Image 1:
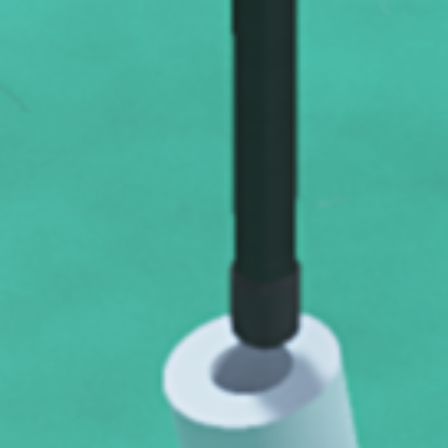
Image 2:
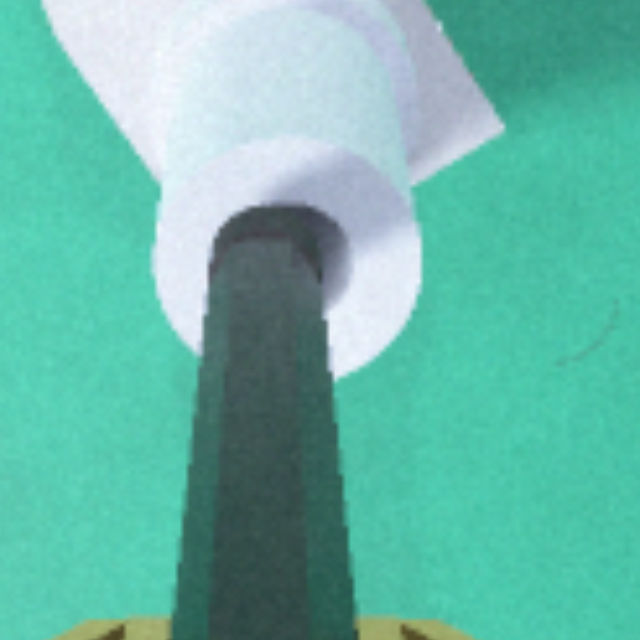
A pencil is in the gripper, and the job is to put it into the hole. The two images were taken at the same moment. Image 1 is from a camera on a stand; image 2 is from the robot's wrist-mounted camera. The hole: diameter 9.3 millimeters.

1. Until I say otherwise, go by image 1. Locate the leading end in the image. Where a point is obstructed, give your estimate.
(265,333)

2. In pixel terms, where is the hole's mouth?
(251,366)

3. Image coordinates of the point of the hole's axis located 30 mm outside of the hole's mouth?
(204,143)

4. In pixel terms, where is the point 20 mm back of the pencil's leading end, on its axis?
(265,183)

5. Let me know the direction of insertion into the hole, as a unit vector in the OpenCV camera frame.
[0.22, 0.69, 0.69]

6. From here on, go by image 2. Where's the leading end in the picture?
(264,255)

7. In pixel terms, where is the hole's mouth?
(288,263)

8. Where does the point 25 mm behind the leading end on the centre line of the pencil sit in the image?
(264,353)

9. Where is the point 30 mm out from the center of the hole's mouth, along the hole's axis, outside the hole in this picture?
(293,460)

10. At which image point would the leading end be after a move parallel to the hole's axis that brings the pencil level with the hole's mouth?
(264,238)

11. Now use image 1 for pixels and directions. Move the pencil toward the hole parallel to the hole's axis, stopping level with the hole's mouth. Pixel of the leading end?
(269,355)

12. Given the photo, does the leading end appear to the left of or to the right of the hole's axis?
right

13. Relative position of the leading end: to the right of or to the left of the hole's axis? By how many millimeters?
2 mm right

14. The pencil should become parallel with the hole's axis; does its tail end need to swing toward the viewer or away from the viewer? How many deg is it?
2° away

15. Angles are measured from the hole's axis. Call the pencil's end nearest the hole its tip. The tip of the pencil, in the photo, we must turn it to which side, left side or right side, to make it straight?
right

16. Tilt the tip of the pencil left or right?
Right

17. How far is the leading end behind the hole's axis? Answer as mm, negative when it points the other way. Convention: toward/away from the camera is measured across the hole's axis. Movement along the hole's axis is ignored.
1

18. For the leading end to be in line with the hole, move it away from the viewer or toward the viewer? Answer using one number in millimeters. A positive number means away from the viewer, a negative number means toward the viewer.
-1
